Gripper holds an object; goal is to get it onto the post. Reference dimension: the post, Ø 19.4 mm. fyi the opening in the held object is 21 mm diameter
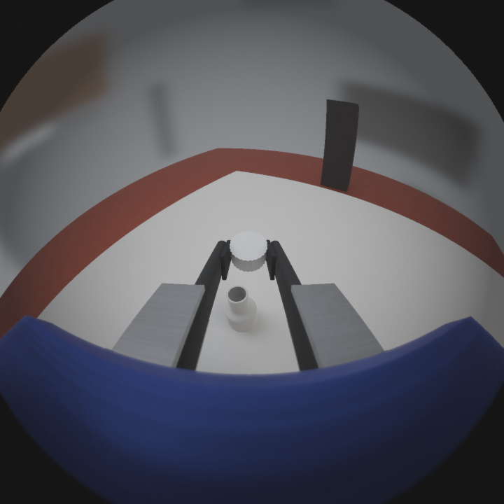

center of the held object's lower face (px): (248, 256)
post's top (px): (237, 294)
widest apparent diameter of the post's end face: 22 px
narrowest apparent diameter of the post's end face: 18 px
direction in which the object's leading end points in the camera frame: [0.00, 0.60, 0.80]
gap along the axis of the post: 43.3 mm
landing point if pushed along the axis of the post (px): (251, 291)
